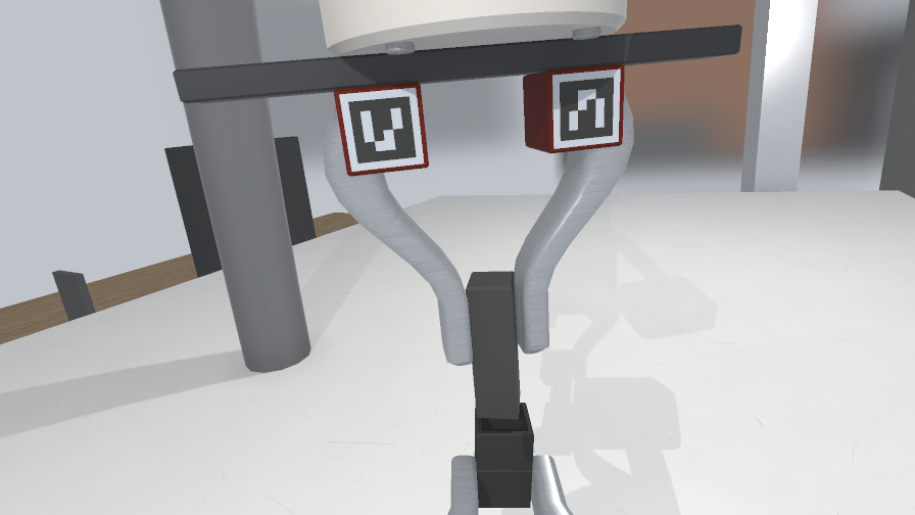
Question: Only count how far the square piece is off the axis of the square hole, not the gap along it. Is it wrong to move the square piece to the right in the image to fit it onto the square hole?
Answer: No
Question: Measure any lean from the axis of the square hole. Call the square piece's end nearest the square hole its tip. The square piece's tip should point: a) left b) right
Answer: a
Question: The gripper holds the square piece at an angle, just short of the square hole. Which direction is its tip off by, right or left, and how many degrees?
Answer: Right, 5 degrees
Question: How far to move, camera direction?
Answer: 3.1 mm toward the camera.
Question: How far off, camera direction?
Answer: 3.1 mm too far from the camera.
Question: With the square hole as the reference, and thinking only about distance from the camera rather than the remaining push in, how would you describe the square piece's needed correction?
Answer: Closer to the camera
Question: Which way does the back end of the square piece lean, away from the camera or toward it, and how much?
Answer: Toward the camera, 4 degrees.
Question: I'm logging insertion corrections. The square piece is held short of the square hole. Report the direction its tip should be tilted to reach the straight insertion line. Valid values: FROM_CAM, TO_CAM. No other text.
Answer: TO_CAM
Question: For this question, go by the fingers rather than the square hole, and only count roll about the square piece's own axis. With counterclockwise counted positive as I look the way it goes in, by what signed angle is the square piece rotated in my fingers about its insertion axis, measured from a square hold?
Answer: -19°
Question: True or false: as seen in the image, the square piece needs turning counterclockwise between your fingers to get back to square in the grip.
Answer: True
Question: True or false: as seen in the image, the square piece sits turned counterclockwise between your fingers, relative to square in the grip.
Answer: False
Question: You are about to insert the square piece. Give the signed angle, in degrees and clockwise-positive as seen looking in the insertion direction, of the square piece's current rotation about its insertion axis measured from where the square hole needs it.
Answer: +10°
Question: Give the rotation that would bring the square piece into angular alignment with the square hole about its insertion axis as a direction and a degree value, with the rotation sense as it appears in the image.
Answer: anticlockwise 10 deg
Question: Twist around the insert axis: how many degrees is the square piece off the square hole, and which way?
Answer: 10°, clockwise
